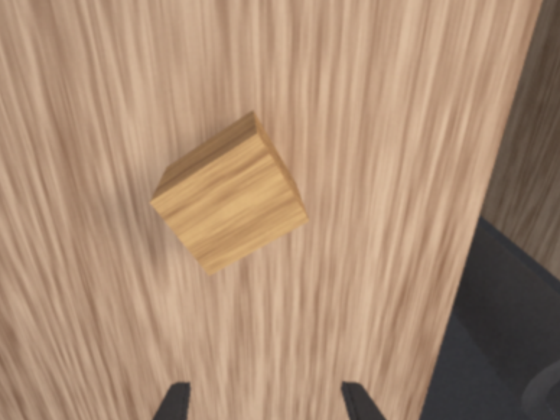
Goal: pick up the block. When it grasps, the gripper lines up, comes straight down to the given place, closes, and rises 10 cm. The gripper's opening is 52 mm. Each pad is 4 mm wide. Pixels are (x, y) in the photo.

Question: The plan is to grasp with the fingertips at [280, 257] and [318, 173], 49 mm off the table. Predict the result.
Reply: A finger catches its edge, and pushes it aside.
